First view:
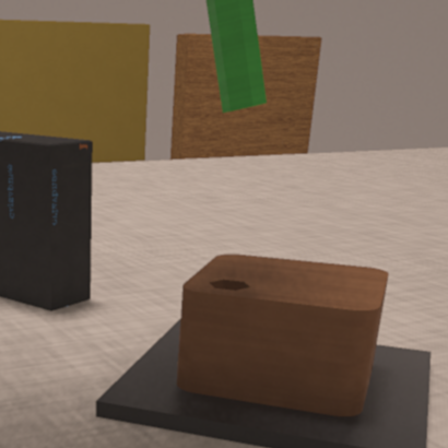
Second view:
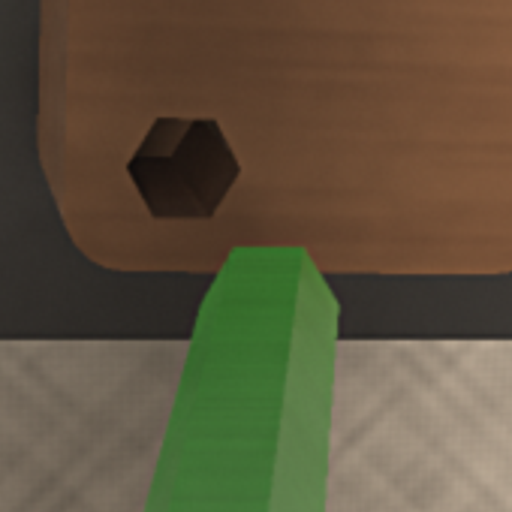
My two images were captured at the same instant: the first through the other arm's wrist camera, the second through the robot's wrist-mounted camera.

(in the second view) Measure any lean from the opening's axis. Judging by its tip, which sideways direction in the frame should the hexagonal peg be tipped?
Left
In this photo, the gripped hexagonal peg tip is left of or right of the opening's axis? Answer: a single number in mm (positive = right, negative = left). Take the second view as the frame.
0.0
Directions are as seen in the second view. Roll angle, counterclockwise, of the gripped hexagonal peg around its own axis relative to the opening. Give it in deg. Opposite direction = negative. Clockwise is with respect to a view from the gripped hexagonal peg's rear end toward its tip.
4
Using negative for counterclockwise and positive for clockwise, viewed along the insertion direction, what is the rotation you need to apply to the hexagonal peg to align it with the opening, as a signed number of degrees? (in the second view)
+4°
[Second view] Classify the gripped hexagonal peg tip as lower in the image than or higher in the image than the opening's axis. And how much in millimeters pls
lower, 0.7 mm
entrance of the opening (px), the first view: (229, 284)
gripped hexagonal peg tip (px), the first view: (244, 108)
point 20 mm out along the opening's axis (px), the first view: (235, 214)
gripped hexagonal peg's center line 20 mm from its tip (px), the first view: (232, 25)
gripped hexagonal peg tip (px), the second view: (269, 304)
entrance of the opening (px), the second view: (184, 168)
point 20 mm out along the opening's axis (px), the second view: (215, 215)
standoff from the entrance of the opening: 47.7 mm
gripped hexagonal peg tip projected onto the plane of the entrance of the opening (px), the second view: (183, 175)
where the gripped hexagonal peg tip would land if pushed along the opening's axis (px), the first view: (228, 285)
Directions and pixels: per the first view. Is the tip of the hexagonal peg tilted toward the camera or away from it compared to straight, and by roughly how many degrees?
Toward the camera, 2°
